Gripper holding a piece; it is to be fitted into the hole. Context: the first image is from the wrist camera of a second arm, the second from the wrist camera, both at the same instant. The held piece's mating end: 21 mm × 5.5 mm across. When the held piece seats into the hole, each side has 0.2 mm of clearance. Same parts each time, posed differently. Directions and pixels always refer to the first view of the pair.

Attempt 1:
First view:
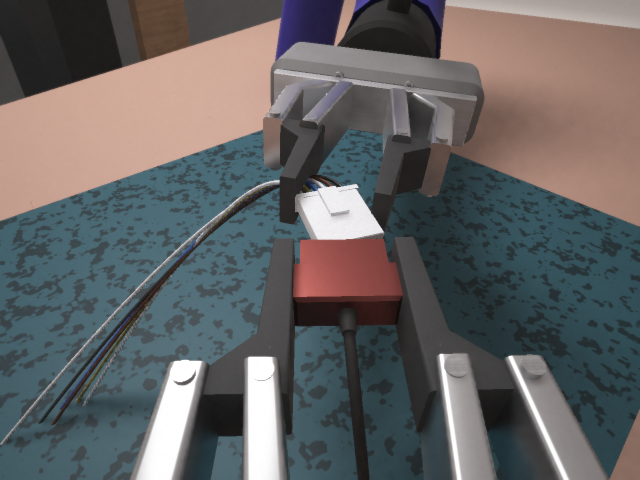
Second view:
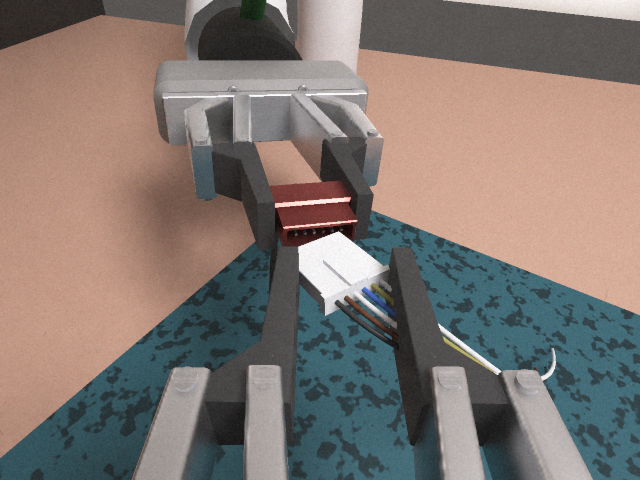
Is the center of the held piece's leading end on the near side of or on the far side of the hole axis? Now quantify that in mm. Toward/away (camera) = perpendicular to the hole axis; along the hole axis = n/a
Far side, 2.5 mm
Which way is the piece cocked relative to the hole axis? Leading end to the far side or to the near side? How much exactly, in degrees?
Far side, 7 degrees
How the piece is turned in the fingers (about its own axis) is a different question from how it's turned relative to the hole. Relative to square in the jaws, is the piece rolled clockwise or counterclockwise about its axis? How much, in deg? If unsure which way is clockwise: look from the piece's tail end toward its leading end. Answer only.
Counterclockwise, 2 degrees
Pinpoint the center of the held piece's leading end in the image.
(352, 245)
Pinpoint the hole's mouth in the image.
(341, 249)

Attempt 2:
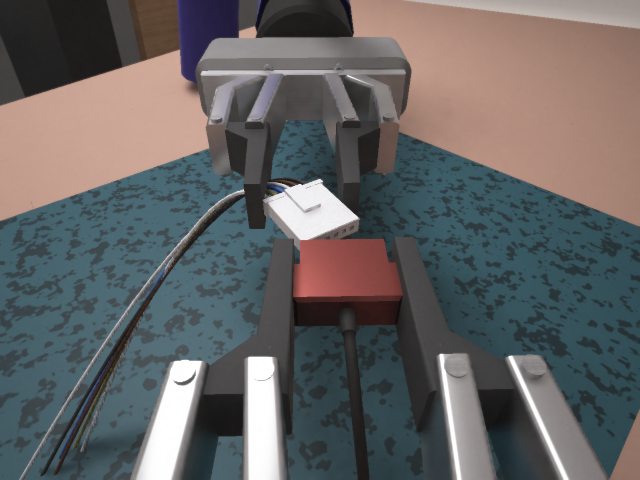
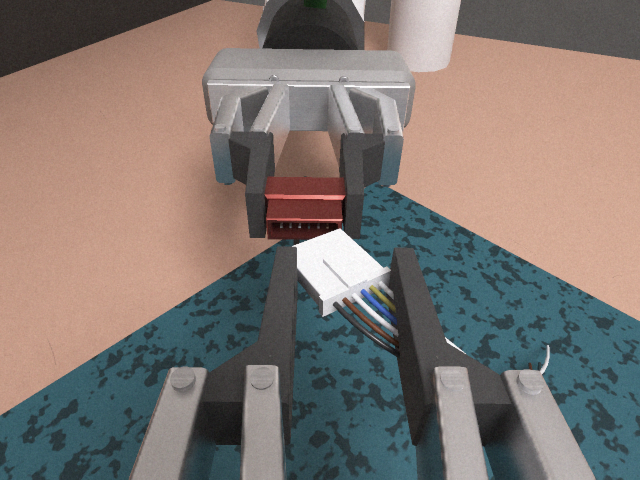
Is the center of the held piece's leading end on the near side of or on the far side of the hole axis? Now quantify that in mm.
Far side, 0.5 mm
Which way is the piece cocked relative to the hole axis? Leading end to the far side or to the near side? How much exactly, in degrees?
Far side, 5 degrees
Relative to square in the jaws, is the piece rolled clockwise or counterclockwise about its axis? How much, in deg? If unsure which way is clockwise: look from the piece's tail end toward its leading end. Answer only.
0 degrees
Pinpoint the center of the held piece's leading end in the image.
(331, 236)
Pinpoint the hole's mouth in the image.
(341, 249)

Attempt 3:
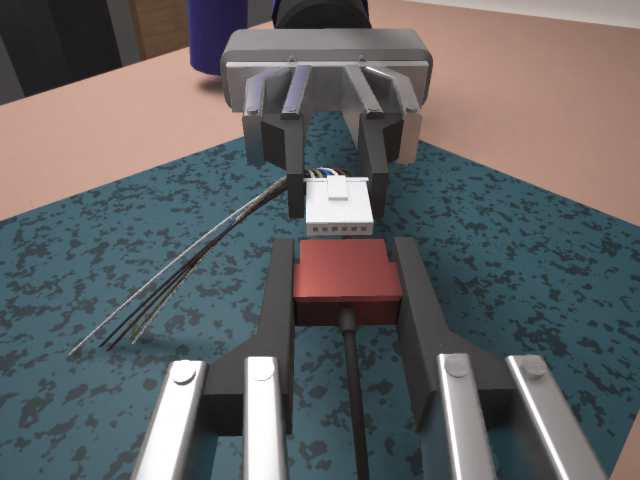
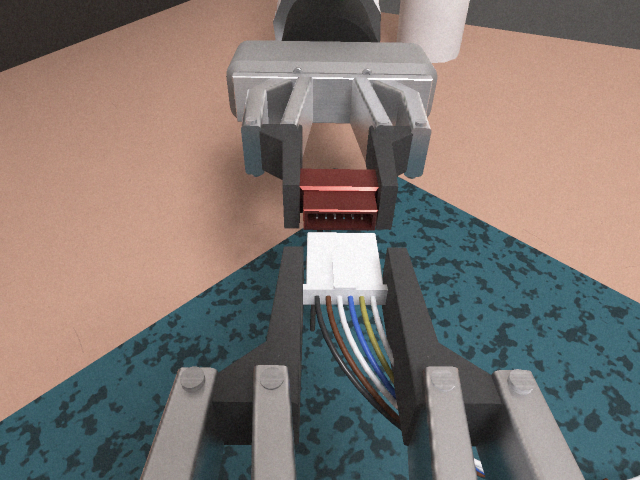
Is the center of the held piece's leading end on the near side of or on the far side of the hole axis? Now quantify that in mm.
0.0 mm
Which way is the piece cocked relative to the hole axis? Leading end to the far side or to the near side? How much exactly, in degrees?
0 degrees
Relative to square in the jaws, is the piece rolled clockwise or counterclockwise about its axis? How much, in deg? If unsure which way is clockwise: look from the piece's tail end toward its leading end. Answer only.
0 degrees
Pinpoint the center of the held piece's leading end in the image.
(339, 229)
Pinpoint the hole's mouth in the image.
(341, 249)

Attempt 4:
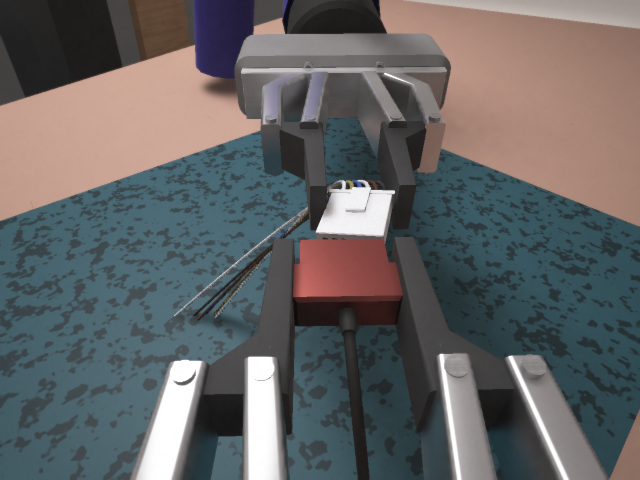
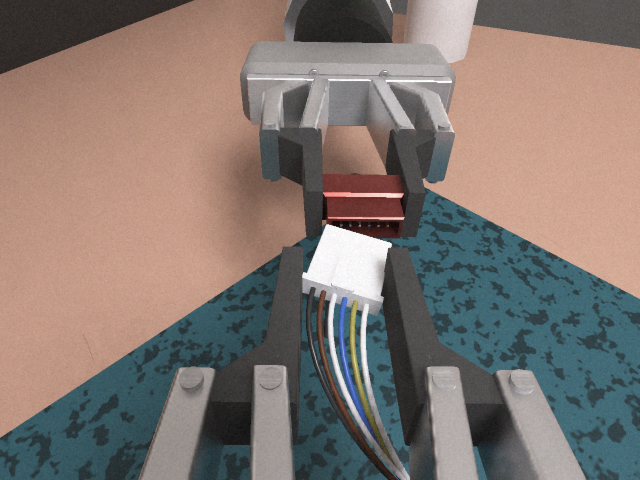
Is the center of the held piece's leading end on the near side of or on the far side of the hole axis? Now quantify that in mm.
Far side, 1.1 mm
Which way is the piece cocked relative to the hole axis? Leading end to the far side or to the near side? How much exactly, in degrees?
Near side, 3 degrees
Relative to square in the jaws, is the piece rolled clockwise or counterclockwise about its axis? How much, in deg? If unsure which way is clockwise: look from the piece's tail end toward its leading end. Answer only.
Clockwise, 8 degrees
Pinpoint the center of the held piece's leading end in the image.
(349, 241)
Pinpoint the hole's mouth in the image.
(341, 249)
